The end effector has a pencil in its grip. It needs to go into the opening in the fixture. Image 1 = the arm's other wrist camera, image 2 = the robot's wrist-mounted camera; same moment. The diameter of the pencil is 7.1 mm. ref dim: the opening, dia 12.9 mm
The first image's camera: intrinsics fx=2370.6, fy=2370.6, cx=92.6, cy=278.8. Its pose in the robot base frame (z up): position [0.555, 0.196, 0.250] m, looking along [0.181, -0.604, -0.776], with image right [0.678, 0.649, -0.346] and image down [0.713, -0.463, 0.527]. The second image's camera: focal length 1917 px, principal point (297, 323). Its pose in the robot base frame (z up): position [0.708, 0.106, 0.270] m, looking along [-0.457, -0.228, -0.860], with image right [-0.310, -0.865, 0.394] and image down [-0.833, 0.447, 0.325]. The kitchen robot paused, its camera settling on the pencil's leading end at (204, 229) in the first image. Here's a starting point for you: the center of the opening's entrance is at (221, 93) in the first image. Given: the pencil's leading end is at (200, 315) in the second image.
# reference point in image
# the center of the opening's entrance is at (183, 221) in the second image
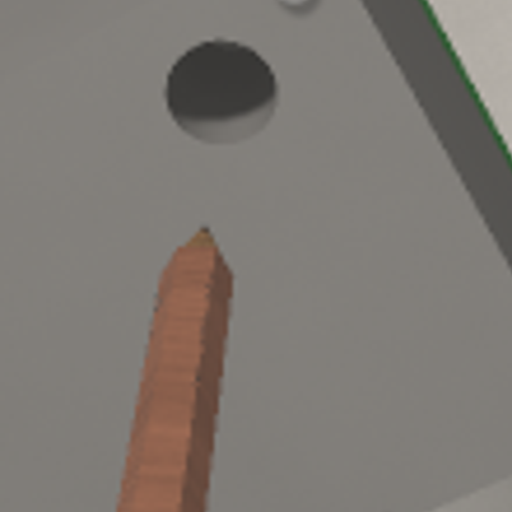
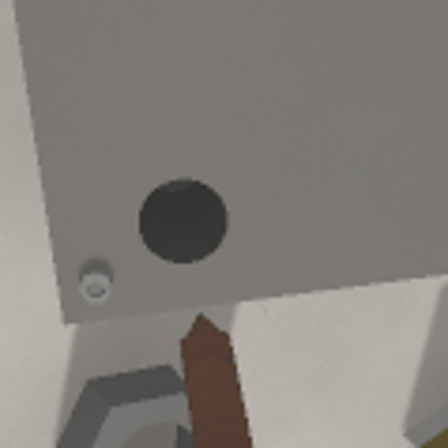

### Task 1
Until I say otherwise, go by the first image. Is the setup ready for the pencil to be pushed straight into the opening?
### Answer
Yes. It's lined up and straight, so slide it straight in.
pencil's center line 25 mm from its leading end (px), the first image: (187, 338)
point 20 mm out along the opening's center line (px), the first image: (211, 158)
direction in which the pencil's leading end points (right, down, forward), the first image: [0.10, -0.42, 0.90]
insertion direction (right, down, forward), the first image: [0.10, -0.42, 0.90]
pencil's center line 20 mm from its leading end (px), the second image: (211, 381)
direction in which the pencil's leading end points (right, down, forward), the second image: [-0.11, -0.38, 0.92]
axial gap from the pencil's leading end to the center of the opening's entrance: 37.6 mm
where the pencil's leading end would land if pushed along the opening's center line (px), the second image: (182, 217)
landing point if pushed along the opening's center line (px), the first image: (224, 97)
